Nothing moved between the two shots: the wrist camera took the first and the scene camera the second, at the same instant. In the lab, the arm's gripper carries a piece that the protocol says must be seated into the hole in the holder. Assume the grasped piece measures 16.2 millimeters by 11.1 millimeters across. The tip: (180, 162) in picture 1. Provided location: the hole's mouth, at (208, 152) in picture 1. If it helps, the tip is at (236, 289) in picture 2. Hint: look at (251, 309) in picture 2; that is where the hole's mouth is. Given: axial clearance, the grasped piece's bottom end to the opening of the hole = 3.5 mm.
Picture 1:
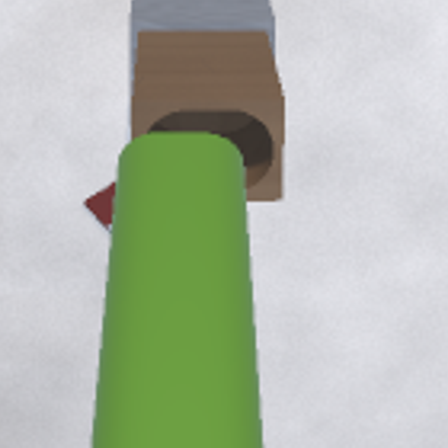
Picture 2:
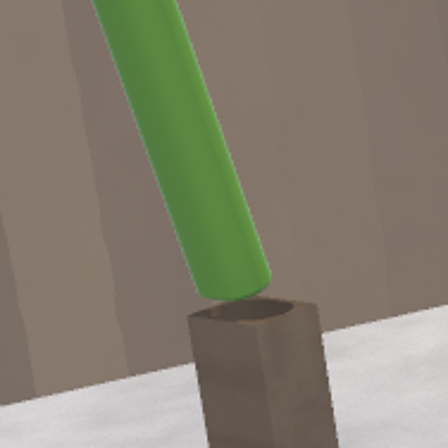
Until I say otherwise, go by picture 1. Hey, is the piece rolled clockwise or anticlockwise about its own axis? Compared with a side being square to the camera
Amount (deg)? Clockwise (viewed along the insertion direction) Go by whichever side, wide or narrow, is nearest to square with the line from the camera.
0°
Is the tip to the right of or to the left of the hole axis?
left
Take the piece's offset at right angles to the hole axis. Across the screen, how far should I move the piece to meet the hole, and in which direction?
3.6 mm to the right
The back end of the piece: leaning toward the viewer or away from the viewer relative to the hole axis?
away
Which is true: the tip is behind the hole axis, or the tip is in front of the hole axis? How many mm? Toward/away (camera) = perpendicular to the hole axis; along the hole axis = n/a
in front, 0.2 mm
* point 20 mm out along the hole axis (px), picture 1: (213, 218)
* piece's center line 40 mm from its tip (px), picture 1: (177, 382)
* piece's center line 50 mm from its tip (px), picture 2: (147, 39)
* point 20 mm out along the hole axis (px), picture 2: (234, 204)
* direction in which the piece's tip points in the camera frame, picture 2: [0.27, 0.88, 0.39]
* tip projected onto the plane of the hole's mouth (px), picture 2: (239, 307)
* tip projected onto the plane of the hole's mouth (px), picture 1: (180, 152)
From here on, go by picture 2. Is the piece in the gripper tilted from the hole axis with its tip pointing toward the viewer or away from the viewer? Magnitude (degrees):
away, 7°
